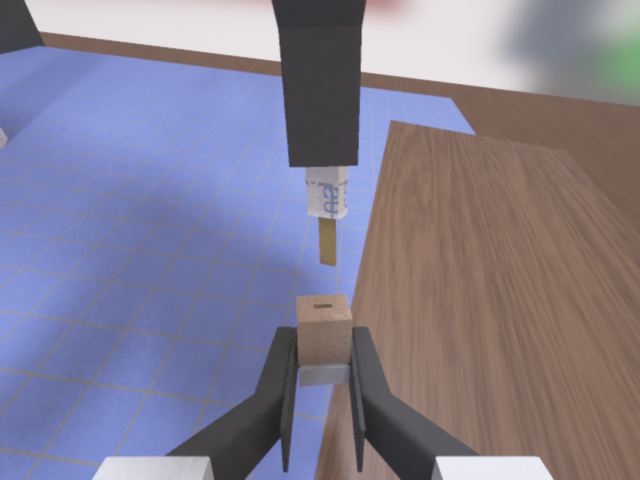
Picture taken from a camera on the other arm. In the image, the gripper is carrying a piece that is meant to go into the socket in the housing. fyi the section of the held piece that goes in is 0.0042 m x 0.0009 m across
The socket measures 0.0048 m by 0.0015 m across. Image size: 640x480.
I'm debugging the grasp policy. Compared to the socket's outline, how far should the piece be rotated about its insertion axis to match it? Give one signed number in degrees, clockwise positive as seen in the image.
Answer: -31.3°
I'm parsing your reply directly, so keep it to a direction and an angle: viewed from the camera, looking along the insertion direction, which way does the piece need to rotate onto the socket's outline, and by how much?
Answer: counterclockwise 31.3°
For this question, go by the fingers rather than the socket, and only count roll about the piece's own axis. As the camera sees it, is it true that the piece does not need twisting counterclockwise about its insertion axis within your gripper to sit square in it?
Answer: No
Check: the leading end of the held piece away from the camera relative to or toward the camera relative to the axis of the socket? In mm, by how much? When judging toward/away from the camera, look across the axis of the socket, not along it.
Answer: Away, 3.1 mm
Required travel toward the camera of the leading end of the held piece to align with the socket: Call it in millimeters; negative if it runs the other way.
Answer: +3.1
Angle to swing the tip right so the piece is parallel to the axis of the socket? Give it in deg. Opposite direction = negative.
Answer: -1.9
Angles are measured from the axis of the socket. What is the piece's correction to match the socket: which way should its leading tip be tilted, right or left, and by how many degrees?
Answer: Left, 1.9 degrees
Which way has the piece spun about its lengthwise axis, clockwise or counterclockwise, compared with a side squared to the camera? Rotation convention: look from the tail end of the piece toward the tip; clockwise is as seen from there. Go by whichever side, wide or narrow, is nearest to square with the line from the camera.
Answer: Clockwise
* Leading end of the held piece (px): (328, 264)
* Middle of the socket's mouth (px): (323, 306)
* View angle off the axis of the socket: 51.1°
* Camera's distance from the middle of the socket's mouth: 7.8 cm
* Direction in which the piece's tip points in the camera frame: [0.03, 0.92, 0.40]
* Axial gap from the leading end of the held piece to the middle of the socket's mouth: 10.6 mm
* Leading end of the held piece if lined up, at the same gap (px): (323, 271)
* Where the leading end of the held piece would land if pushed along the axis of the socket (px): (327, 298)
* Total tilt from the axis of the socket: 2.0°
